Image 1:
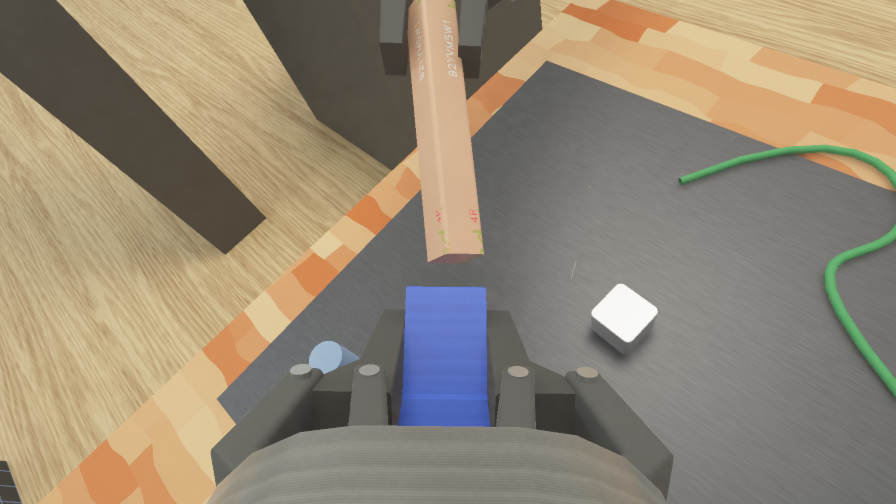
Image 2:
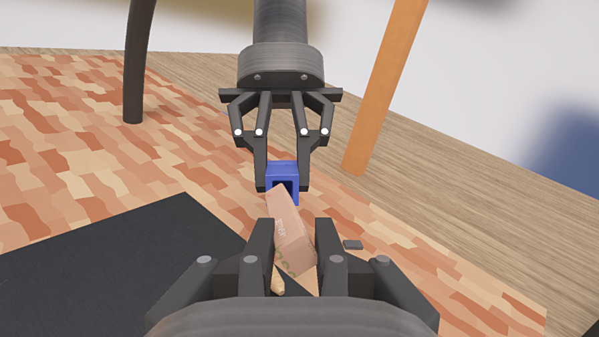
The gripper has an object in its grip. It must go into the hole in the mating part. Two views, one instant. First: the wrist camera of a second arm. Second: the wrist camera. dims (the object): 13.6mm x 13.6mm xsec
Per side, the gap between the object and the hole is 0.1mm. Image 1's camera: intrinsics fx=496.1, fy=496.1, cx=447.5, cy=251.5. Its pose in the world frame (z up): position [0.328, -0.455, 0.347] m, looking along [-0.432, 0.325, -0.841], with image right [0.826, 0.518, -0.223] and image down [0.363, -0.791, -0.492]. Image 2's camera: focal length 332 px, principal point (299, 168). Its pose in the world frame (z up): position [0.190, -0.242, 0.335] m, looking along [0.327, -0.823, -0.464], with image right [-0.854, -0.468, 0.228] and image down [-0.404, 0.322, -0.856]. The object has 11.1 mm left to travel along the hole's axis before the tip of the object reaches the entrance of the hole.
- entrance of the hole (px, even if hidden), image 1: (446, 294)
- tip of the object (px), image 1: (455, 258)
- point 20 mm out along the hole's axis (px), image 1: (447, 231)
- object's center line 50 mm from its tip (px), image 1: (440, 110)
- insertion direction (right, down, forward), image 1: [-0.01, 0.96, -0.27]
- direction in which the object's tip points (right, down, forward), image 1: [0.10, 0.97, -0.21]
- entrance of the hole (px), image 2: (282, 190)
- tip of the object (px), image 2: (278, 196)
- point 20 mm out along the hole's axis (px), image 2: (282, 201)
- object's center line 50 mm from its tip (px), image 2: (287, 223)
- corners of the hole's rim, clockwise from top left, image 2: (271, 181), (292, 180), (292, 200), (272, 200)
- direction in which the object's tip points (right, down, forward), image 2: [-0.15, -0.18, 0.97]
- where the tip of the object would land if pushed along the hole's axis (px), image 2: (278, 191)
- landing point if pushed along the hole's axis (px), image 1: (455, 294)
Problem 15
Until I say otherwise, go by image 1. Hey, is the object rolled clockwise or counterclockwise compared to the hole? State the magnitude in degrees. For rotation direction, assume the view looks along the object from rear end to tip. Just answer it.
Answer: counterclockwise, 29 deg
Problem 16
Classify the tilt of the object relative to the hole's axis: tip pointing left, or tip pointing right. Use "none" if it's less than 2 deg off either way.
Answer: right
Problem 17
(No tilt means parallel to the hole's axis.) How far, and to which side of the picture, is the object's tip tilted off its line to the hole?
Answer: 6° to the right
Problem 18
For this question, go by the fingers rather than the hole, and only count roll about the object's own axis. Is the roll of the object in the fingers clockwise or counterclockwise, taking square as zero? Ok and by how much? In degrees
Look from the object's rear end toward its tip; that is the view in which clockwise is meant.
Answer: counterclockwise, 30 deg
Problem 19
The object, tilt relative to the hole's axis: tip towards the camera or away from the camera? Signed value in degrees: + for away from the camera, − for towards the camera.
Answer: 4
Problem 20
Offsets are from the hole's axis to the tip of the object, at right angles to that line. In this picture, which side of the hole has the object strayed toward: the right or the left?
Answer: It has strayed toward the right.
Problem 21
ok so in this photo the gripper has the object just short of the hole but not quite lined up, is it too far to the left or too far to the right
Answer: too far to the right
